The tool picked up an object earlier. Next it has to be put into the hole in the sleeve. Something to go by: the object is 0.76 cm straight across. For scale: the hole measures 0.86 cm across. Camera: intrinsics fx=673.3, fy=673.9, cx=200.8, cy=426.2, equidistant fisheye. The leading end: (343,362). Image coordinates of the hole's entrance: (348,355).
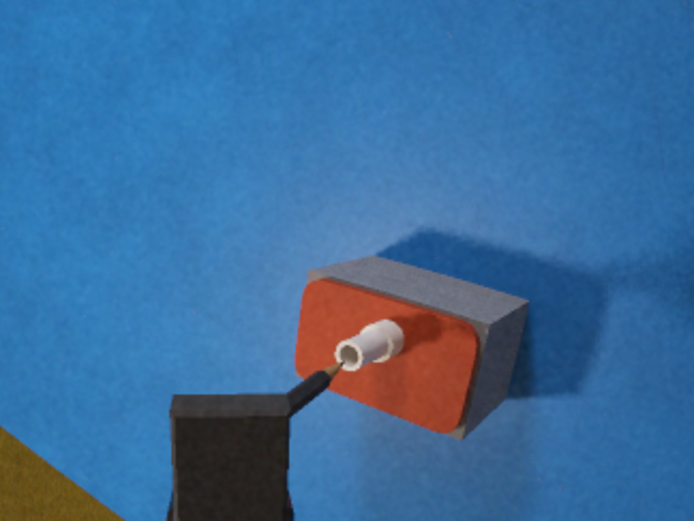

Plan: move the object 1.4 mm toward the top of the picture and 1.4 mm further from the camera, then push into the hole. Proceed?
Not yet. Swing the object's tail end 8° toward the top of the picture and 5° nearer to the camera, pivoting on its leading end. Then make that move, and push it straight in.
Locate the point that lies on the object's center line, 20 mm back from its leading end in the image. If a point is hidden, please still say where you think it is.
(316,383)
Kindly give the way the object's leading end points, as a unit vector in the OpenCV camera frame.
[0.64, -0.45, 0.62]
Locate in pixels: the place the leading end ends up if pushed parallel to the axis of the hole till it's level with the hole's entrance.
(353,357)
